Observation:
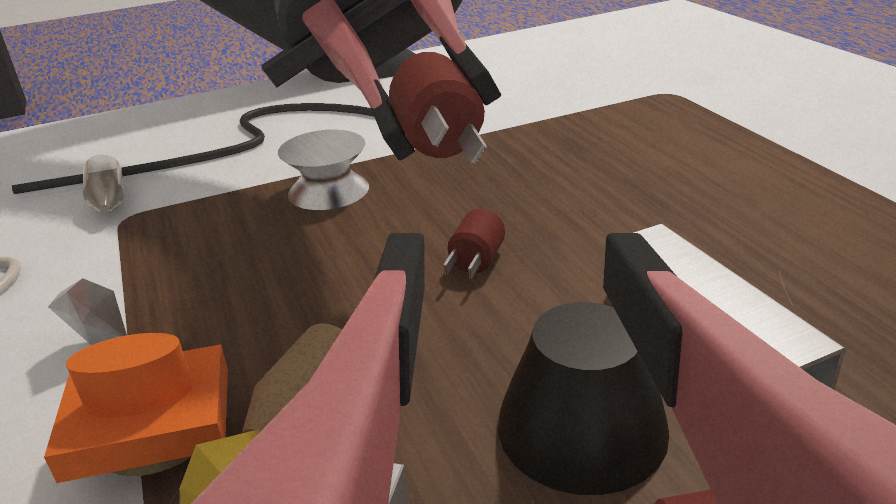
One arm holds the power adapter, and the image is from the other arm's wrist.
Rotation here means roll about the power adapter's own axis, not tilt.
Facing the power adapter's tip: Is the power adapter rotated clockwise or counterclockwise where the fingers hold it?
Counterclockwise
